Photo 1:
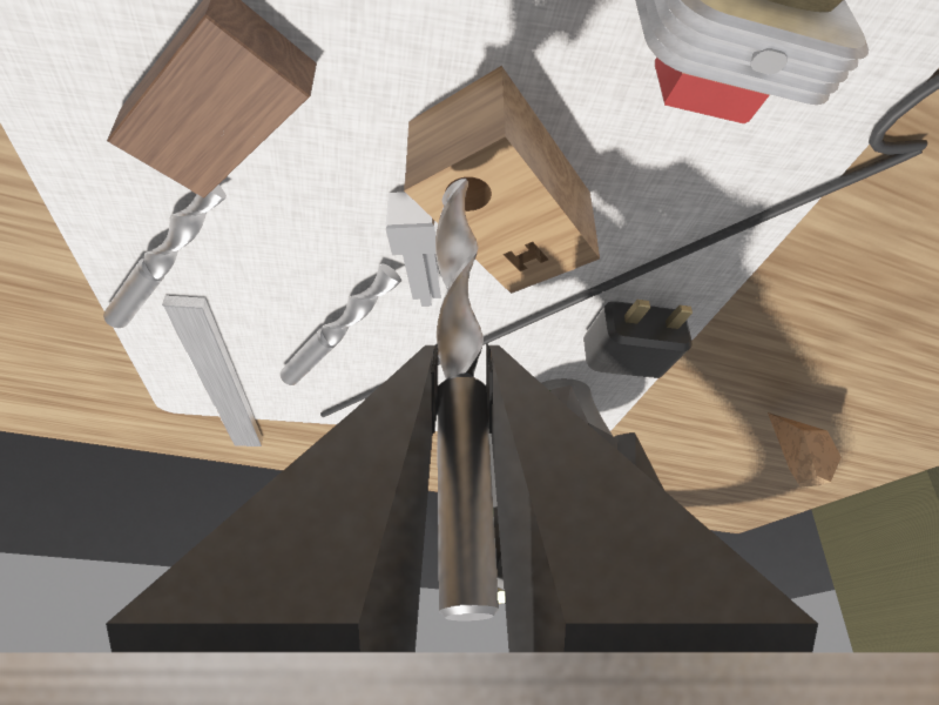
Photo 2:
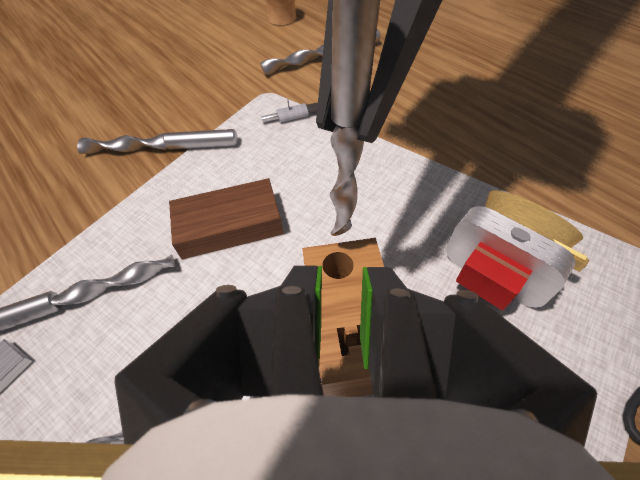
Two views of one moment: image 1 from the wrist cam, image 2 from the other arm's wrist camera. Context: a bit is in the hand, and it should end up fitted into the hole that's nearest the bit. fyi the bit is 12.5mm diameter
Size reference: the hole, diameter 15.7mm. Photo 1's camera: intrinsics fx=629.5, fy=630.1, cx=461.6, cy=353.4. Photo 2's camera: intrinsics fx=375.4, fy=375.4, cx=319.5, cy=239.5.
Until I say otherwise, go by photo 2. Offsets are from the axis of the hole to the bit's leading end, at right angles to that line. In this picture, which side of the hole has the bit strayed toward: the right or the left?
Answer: It has strayed toward the right.

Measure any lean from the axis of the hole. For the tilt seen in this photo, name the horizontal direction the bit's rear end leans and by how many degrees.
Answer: Right, 2°

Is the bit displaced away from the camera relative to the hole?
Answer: Yes

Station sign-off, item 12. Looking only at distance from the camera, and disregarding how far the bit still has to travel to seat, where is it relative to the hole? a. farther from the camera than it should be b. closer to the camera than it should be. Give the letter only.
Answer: a
